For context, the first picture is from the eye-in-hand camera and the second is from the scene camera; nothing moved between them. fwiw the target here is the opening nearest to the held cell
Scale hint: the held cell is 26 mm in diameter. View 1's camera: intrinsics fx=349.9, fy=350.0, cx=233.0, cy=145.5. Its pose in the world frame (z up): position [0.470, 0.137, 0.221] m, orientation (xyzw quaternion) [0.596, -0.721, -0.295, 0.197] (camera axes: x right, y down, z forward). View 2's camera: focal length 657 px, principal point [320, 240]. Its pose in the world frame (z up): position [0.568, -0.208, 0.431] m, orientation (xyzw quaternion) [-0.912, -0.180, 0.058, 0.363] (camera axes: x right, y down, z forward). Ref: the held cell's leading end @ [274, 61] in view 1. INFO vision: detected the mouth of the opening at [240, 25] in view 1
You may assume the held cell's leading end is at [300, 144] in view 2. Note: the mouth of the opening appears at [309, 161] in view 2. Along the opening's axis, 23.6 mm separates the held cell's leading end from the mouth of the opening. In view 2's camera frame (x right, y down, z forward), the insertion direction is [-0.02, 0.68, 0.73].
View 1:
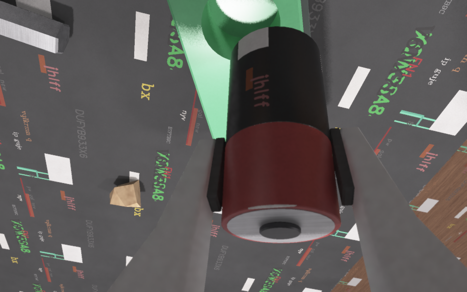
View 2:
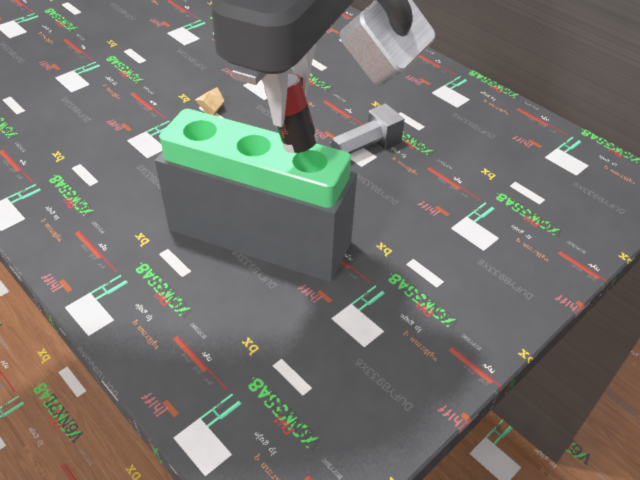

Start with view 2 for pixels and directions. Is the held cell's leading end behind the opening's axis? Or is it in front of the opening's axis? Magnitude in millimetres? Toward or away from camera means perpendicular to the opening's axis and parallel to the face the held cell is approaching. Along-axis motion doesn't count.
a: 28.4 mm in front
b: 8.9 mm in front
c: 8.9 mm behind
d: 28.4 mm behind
b
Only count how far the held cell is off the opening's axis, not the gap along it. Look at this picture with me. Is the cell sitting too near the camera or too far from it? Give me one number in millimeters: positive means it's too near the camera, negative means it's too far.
+8.9 mm
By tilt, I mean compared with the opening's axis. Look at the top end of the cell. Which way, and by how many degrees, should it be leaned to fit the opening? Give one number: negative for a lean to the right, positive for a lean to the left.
-16°
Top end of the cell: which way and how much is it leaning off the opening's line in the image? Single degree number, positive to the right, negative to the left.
-16°
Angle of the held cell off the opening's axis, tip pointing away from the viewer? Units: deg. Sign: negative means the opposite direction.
-9
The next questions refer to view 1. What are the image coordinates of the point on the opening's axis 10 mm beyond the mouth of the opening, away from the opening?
[239, 38]
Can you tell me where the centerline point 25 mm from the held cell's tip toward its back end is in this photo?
[276, 132]
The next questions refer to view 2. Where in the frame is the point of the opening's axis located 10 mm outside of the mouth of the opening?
[310, 150]
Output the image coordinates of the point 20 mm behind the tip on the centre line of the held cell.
[293, 120]
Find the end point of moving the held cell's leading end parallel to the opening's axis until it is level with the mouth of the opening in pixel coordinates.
[300, 168]
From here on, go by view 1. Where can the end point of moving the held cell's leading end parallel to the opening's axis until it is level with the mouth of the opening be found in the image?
[273, 28]
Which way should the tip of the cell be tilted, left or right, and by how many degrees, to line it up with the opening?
Right, 2 degrees
